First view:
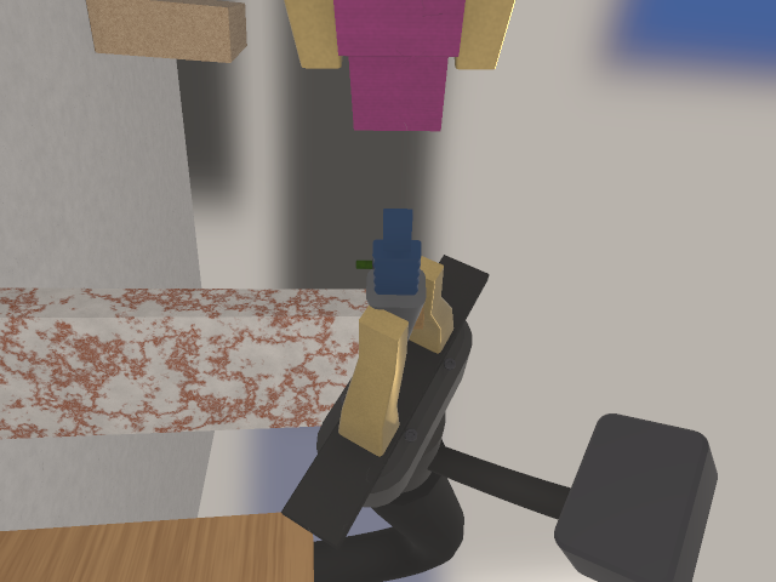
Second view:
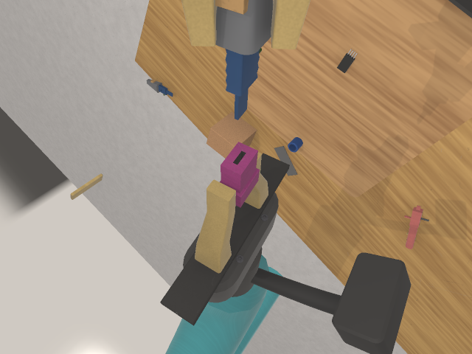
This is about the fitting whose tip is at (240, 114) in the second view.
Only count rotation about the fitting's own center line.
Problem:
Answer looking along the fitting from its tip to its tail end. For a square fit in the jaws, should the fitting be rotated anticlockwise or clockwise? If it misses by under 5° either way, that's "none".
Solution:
clockwise
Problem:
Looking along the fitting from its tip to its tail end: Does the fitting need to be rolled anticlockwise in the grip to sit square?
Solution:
no
